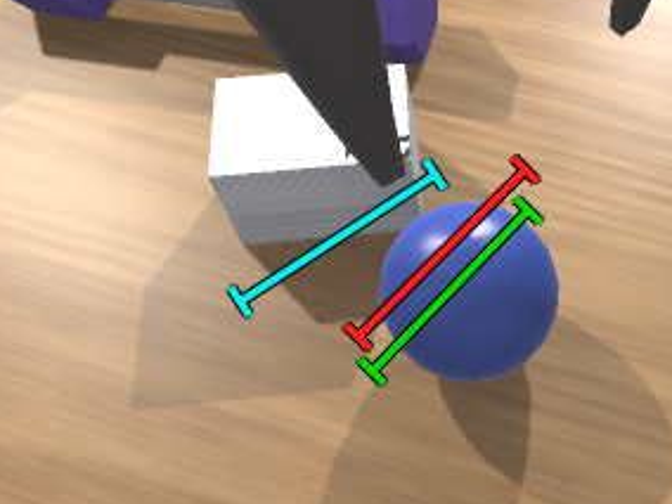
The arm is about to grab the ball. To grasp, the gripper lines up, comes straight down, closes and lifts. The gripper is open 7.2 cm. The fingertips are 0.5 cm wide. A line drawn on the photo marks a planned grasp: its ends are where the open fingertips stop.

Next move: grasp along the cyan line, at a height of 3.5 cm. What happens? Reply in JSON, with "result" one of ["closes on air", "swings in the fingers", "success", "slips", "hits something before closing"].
{"result": "closes on air"}
